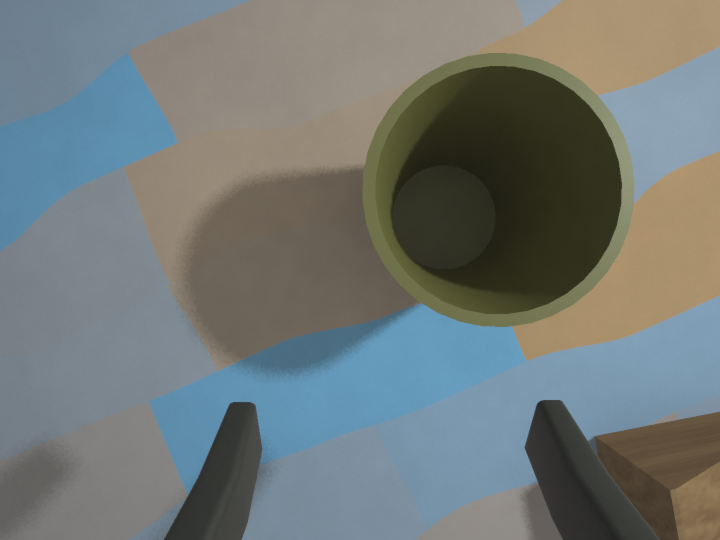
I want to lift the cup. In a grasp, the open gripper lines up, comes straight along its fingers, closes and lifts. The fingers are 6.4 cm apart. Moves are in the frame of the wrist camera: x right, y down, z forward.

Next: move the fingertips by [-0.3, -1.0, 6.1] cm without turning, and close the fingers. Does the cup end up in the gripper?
No.
